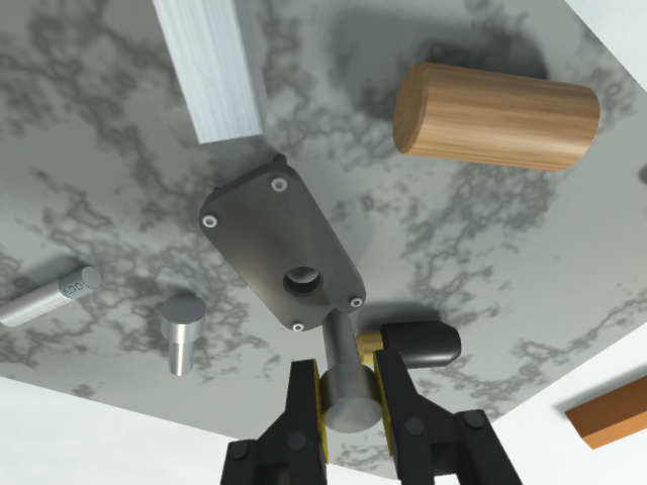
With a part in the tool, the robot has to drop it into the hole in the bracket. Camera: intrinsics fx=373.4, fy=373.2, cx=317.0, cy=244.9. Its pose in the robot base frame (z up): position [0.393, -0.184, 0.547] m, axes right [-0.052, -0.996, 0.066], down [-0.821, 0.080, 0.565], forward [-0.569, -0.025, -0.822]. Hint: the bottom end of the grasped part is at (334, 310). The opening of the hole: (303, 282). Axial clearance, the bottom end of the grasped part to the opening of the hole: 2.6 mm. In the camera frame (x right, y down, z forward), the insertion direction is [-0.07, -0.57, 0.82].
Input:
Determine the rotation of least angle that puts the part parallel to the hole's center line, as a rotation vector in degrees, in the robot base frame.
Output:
[-1, -2, 0]

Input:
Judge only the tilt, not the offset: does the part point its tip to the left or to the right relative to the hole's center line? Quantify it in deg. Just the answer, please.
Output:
left, 1 degree

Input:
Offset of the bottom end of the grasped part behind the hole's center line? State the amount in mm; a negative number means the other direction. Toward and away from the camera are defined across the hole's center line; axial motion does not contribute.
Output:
14.1

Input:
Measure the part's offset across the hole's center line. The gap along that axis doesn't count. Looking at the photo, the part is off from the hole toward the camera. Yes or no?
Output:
No

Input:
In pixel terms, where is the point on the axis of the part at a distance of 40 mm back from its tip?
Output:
(350, 400)

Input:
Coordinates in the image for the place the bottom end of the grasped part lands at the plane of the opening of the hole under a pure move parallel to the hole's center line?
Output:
(333, 306)

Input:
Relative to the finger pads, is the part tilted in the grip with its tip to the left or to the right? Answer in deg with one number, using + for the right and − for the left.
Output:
-2

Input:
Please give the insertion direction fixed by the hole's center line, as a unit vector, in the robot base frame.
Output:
[0.00, 0.00, -1.00]

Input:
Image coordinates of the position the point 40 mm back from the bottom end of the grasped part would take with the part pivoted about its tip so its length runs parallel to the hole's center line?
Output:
(347, 403)

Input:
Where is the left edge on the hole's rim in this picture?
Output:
(285, 283)

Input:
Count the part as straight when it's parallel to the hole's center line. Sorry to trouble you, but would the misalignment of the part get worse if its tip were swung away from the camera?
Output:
Yes

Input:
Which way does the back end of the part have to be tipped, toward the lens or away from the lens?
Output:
Away from the lens

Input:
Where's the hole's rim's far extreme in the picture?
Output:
(305, 295)
